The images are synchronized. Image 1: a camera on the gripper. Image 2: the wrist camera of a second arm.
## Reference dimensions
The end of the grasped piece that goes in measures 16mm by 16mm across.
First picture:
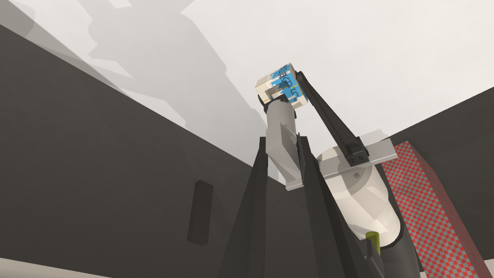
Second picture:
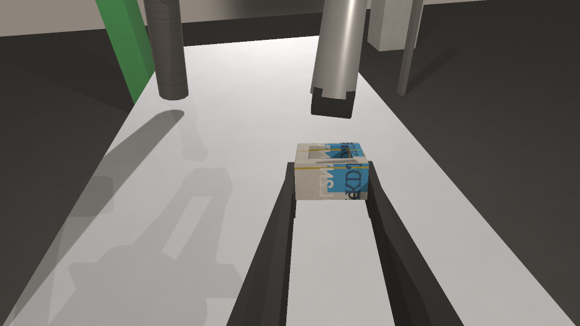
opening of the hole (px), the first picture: (281, 95)
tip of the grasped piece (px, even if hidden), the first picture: (279, 107)
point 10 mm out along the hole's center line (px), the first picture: (279, 101)
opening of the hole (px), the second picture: (329, 151)
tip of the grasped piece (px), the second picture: (329, 113)
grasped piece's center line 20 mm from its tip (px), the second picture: (337, 62)
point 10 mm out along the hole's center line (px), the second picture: (329, 129)
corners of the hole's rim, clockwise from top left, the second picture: (309, 146), (348, 145), (353, 158), (308, 158)
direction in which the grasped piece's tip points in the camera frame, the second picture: [-0.10, 0.93, 0.35]
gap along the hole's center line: 17 mm
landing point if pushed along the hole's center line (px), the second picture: (329, 152)
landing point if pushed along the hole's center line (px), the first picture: (281, 96)
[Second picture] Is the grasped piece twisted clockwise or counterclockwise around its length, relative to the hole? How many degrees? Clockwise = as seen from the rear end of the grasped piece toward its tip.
0 degrees
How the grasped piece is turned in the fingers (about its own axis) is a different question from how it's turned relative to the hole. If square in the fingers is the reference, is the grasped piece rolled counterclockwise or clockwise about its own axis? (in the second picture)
counterclockwise
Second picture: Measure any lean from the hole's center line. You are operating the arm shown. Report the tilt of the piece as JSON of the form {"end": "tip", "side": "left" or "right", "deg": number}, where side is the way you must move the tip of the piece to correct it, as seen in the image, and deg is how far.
{"end": "tip", "side": "right", "deg": 8}
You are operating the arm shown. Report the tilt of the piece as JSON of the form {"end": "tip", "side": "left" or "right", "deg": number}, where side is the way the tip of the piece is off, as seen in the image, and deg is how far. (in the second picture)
{"end": "tip", "side": "left", "deg": 8}
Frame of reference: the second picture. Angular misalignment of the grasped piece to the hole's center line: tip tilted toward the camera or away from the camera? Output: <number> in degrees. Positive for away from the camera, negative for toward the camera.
0
